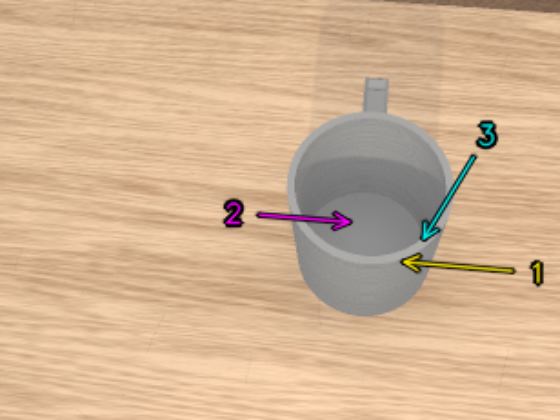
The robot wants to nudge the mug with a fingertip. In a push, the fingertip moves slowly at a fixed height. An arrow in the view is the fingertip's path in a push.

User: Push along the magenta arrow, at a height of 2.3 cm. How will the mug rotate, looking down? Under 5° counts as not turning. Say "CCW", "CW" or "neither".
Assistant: neither

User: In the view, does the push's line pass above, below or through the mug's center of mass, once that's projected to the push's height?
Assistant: Through it

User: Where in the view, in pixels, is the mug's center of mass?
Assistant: (366, 213)

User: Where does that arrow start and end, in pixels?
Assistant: From (258, 214) to (348, 222)
